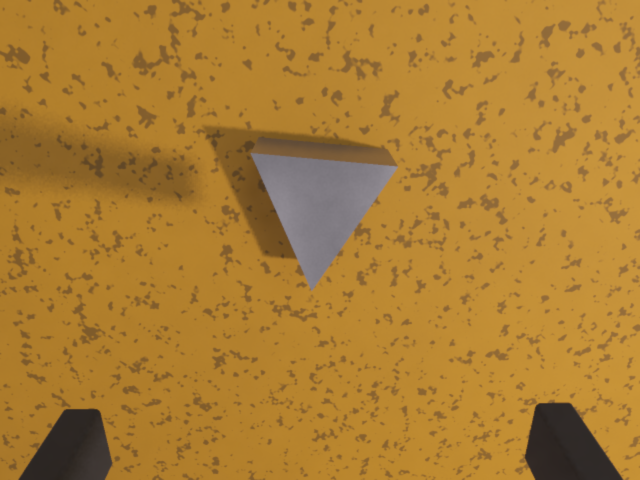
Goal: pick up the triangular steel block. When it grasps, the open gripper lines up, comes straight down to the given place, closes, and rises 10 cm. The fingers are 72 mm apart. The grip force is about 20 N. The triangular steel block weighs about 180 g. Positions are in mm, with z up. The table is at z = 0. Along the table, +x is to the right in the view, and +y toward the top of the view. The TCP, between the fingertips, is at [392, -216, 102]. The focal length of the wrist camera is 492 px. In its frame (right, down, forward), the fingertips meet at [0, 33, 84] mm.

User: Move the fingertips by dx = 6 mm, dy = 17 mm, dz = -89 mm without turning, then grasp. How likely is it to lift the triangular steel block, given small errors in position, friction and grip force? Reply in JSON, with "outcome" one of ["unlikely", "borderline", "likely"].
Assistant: {"outcome": "borderline"}

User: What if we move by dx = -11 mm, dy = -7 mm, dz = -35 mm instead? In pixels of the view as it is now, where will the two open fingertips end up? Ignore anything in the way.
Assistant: [121, 350] and [418, 346]

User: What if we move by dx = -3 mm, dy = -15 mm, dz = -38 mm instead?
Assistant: [162, 367] and [446, 364]

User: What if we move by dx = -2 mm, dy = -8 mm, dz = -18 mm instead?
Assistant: [137, 402] and [478, 398]
